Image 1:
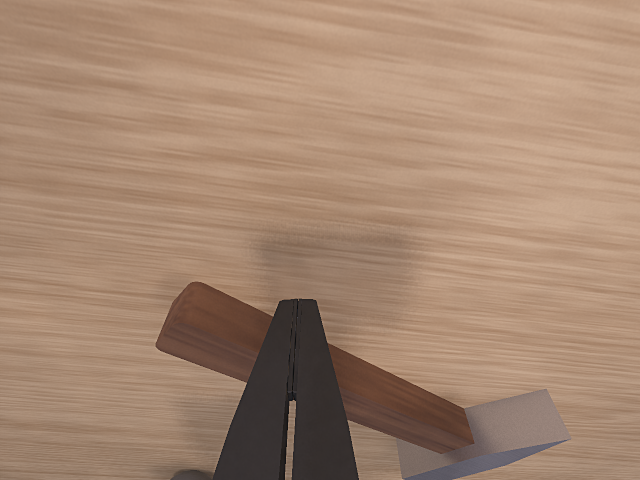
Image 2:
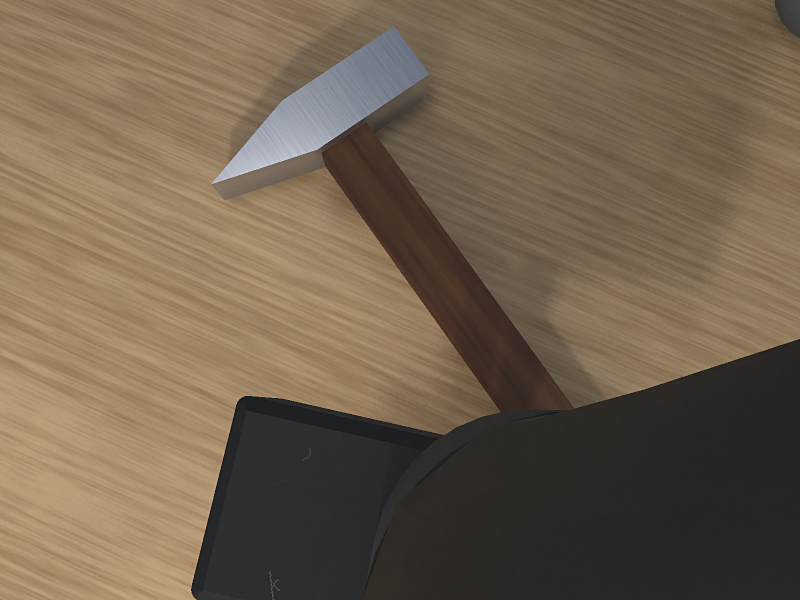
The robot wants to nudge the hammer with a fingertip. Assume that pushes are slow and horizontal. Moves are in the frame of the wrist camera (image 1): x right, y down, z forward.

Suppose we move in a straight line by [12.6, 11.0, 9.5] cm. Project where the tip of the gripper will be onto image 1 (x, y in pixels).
[511, 453]

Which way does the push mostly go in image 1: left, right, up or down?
right

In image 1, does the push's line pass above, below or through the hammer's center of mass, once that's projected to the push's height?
Above it

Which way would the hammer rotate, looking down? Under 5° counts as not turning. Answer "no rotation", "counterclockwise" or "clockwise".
clockwise
